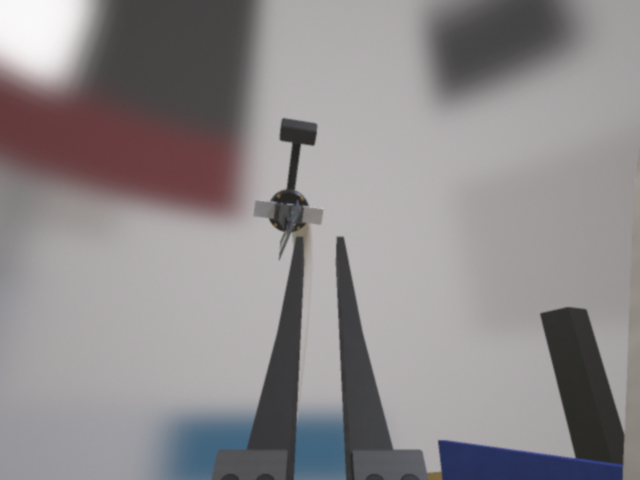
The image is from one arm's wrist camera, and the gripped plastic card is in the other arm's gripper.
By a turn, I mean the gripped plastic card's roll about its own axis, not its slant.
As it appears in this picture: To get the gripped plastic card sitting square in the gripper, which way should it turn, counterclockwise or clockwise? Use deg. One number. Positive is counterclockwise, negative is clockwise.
16

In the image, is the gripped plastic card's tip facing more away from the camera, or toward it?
toward

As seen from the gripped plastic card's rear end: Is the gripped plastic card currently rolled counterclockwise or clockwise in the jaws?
counterclockwise
